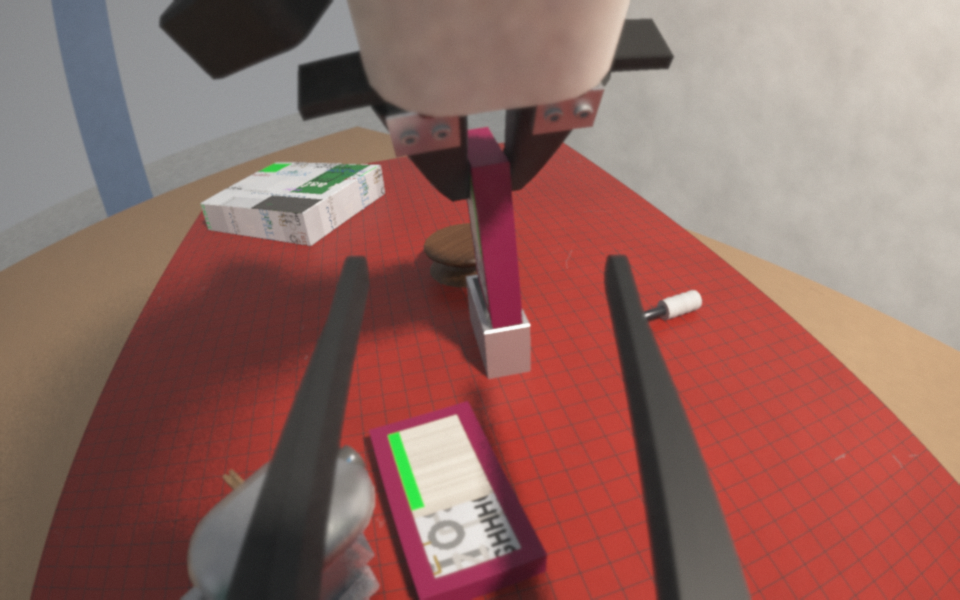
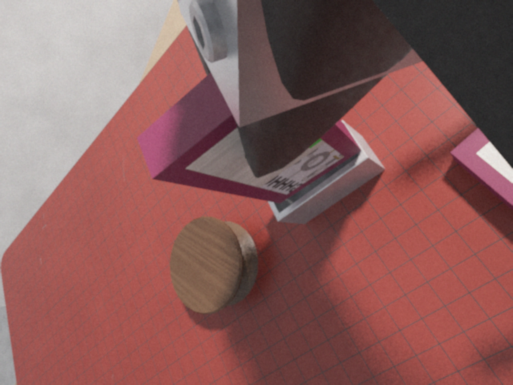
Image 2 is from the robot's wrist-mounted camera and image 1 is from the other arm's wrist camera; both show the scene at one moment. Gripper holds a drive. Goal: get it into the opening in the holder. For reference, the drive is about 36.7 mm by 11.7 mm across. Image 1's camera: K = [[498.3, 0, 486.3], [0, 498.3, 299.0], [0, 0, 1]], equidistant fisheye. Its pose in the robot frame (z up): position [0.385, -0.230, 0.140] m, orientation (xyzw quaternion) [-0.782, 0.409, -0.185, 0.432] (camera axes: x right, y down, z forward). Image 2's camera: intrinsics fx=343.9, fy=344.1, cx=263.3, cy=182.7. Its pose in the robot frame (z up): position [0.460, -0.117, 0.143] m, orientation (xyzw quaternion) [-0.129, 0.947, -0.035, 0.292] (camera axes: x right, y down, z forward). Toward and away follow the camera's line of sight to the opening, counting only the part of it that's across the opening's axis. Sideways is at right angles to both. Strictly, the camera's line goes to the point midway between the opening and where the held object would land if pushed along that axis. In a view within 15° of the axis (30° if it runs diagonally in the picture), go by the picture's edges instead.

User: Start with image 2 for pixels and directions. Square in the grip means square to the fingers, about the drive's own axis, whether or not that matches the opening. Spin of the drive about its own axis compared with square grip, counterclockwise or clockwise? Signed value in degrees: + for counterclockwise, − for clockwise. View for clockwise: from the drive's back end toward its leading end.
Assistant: 0
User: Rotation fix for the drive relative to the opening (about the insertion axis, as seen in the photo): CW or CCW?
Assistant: CCW
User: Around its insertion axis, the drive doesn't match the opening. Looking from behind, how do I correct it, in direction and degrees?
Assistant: Counter-clockwise by 2°
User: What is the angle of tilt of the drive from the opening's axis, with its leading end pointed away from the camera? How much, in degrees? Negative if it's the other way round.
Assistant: 5
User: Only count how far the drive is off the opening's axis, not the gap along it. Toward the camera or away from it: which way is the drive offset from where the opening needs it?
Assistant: Toward
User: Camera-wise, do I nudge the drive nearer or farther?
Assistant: farther
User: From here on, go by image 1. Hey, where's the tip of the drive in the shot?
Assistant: (498, 298)
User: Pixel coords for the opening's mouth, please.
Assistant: (495, 298)
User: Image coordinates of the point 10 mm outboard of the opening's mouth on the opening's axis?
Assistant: (494, 278)
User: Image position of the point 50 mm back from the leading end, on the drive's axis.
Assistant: (485, 188)
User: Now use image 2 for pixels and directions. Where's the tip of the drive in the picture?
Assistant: (311, 165)
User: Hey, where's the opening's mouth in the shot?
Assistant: (308, 172)
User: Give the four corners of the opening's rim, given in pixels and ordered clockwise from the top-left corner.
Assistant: (265, 186), (340, 128), (359, 156), (279, 213)
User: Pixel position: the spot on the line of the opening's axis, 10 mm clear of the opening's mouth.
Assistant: (296, 167)
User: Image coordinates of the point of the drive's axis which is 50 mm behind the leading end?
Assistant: (242, 130)
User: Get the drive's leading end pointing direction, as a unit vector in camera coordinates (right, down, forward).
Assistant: [0.47, 0.13, 0.87]
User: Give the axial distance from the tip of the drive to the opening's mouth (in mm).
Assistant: 1.7 mm
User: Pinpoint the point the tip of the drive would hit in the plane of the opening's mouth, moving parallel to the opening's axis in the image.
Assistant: (313, 166)
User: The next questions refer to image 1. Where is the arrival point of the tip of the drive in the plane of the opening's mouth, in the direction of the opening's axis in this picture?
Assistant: (499, 302)
